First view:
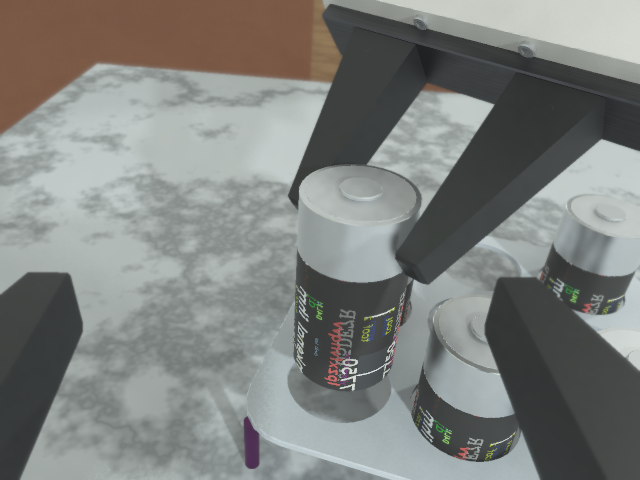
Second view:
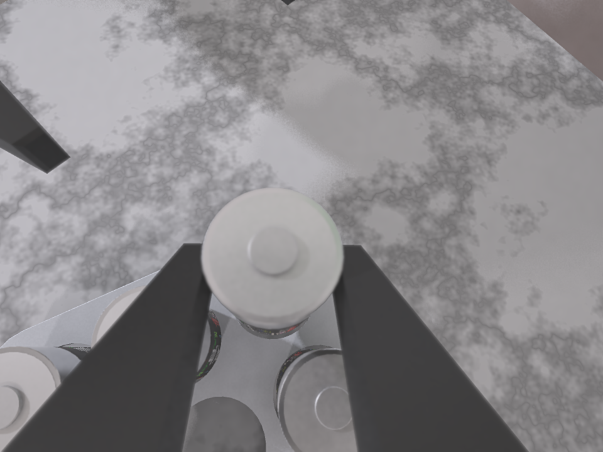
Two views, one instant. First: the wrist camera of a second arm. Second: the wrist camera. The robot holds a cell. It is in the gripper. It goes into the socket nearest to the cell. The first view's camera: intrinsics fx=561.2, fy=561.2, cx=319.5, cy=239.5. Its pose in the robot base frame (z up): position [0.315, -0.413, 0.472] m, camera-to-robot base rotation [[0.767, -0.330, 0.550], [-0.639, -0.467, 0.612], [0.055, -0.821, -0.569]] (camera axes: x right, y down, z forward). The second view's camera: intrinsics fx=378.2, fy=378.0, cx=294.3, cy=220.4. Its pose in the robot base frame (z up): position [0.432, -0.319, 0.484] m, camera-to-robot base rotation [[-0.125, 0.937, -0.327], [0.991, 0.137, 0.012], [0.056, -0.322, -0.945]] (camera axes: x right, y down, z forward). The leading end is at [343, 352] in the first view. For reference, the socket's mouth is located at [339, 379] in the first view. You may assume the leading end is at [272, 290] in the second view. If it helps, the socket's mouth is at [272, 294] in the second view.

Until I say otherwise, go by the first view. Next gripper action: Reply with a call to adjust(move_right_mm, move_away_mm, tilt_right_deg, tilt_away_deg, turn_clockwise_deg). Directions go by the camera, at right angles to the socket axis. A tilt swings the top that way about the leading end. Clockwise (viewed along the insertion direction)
adjust(-0.2, -0.2, 0, 0, 0)
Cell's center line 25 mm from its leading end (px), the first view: [349, 294]
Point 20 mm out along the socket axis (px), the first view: [344, 336]
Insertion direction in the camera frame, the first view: [-0.06, 0.82, 0.57]
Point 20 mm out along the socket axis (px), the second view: [272, 286]
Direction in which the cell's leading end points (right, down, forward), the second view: [-0.06, 0.32, 0.94]
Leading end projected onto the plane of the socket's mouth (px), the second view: [272, 294]
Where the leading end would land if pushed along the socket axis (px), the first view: [340, 378]
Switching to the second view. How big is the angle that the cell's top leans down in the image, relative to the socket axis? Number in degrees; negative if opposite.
0
